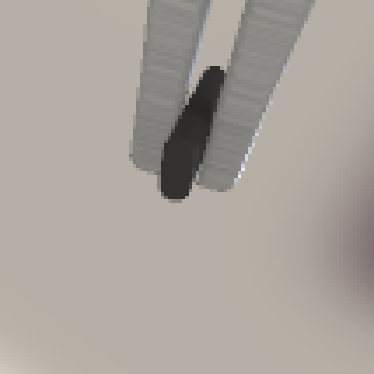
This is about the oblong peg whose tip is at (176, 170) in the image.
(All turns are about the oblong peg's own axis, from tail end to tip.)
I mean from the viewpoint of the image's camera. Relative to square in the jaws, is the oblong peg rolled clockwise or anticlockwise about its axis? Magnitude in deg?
anticlockwise, 7.5 deg

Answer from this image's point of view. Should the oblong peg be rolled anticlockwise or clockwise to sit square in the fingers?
clockwise

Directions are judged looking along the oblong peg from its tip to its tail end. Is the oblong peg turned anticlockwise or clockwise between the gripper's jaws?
anticlockwise
